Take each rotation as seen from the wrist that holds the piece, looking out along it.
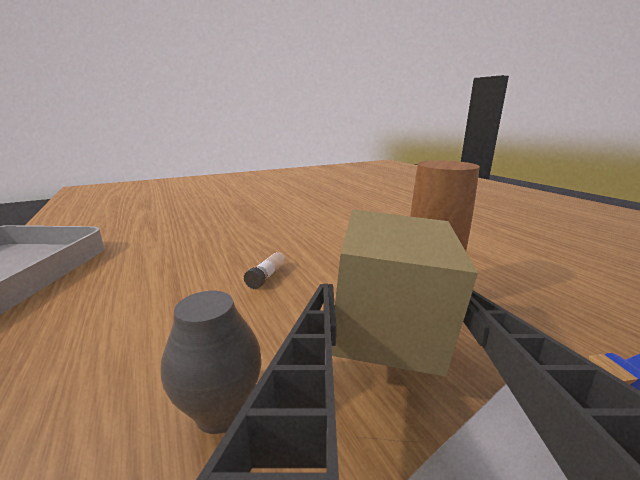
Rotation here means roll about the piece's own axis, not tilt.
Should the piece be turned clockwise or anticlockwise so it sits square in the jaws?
Anticlockwise
